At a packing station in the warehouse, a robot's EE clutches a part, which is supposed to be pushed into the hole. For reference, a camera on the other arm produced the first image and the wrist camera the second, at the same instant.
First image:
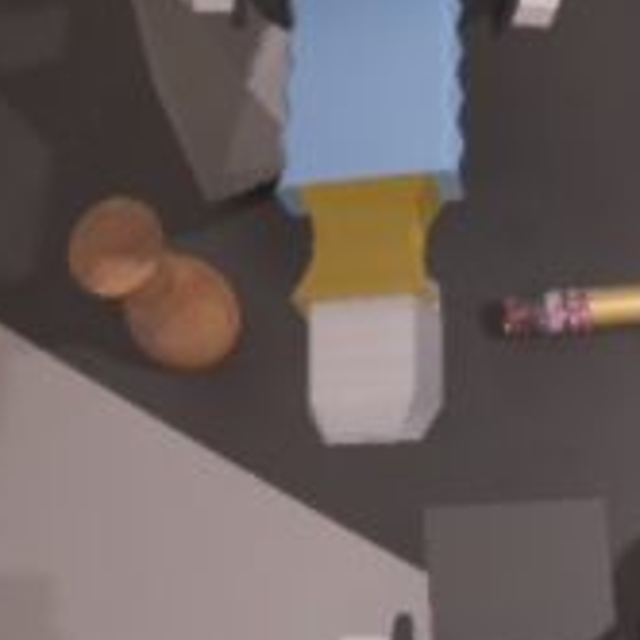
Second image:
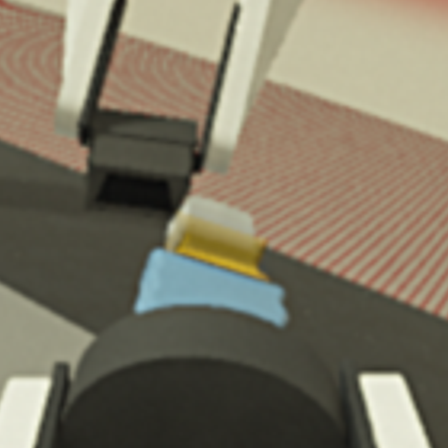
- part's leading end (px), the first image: (368, 437)
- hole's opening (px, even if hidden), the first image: (510, 507)
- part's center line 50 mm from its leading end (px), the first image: (374, 15)
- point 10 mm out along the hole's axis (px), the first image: (503, 409)
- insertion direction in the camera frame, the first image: [0.07, 0.97, -0.25]
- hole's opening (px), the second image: (136, 192)
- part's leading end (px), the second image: (216, 213)
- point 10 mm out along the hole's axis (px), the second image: (132, 215)
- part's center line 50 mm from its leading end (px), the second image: (208, 386)
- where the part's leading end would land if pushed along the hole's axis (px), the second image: (215, 196)
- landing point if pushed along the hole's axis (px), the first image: (371, 512)

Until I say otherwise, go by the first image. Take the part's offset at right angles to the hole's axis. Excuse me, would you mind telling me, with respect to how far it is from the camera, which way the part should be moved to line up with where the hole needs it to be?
Farther from the camera

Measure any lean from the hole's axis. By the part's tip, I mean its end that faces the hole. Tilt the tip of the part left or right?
Right

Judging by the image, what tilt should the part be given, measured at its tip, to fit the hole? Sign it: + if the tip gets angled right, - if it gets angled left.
2°

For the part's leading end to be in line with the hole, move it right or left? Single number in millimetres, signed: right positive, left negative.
13.6

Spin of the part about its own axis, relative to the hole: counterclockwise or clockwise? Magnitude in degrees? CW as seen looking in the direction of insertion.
clockwise, 10°
